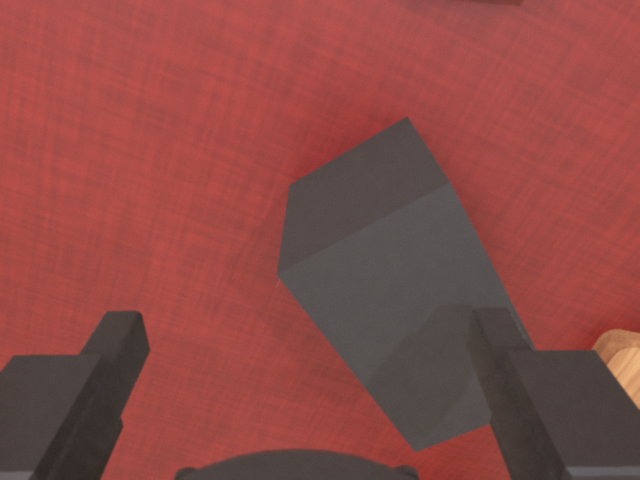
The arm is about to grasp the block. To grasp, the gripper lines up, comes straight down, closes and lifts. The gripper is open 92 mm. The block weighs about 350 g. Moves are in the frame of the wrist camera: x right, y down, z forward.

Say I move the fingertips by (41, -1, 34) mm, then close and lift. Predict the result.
It's held firmly, and lifts cleanly.

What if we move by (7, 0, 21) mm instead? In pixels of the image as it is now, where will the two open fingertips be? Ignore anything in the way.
(191, 318) and (468, 315)

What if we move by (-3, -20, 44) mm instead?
(181, 255) and (423, 252)

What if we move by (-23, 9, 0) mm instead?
(68, 361) and (387, 358)
